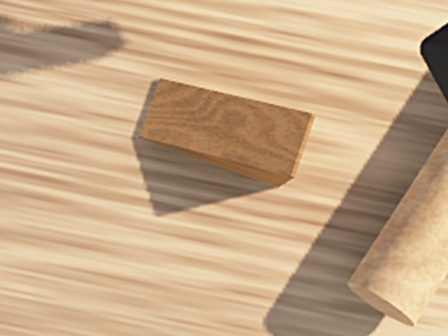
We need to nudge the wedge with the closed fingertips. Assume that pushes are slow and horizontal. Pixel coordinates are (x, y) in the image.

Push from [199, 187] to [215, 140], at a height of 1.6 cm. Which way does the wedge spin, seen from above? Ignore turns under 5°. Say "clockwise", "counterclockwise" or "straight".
clockwise
